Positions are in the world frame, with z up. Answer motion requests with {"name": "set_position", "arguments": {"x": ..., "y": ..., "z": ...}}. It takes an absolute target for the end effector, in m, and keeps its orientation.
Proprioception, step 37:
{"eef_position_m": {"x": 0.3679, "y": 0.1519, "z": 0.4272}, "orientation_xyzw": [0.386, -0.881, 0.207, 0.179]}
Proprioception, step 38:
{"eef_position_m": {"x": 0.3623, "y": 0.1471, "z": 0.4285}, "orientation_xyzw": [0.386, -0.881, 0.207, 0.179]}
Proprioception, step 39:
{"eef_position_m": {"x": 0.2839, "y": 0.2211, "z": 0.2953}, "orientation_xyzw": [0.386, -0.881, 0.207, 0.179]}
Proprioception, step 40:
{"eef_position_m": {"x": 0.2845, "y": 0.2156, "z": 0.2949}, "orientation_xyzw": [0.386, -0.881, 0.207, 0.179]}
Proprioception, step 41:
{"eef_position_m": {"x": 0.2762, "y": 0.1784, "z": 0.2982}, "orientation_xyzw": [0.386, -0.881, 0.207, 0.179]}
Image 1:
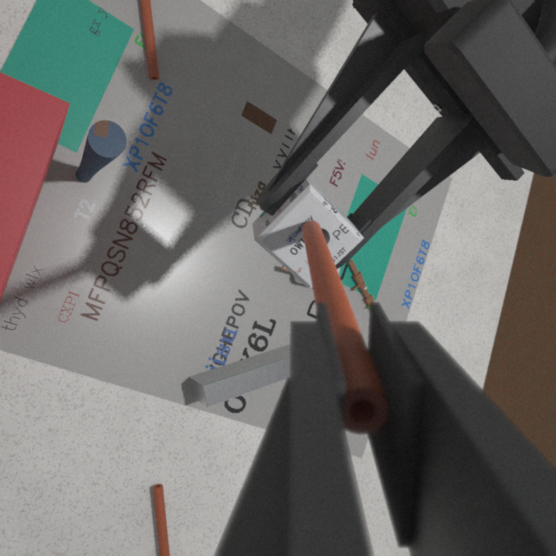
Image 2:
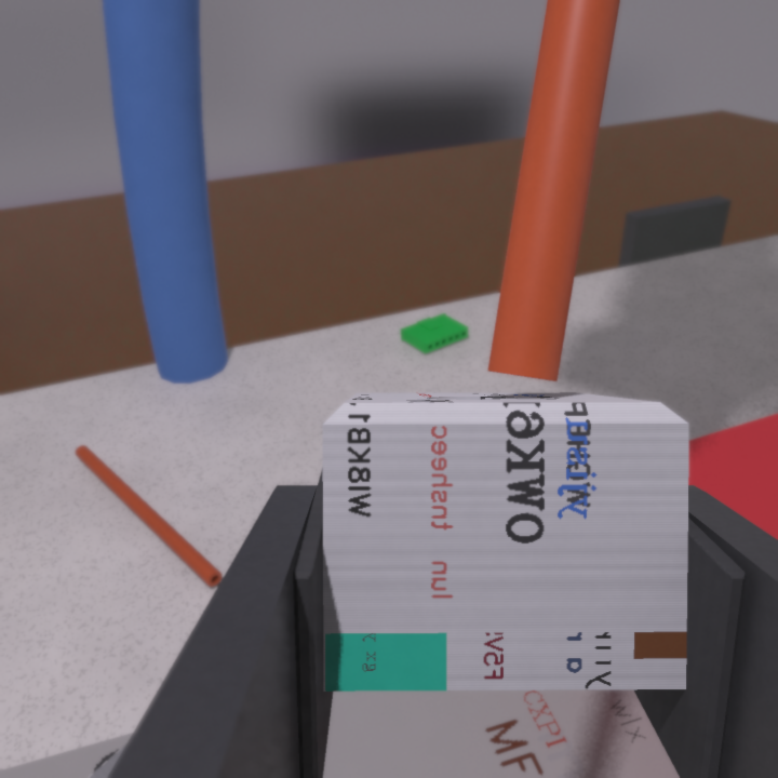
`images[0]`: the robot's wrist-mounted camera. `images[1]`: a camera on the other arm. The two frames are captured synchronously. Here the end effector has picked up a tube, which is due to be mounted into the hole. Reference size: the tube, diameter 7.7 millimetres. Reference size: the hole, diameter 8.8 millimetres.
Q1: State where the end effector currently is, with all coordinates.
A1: {"x": 0.2762, "y": 0.1784, "z": 0.2982}
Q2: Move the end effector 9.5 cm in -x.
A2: {"name": "set_position", "arguments": {"x": 0.1812, "y": 0.1784, "z": 0.2982}}
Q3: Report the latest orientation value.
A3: [0.386, -0.881, 0.207, 0.179]
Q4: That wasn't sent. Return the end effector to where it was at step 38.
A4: {"name": "set_position", "arguments": {"x": 0.3623, "y": 0.1471, "z": 0.4285}}
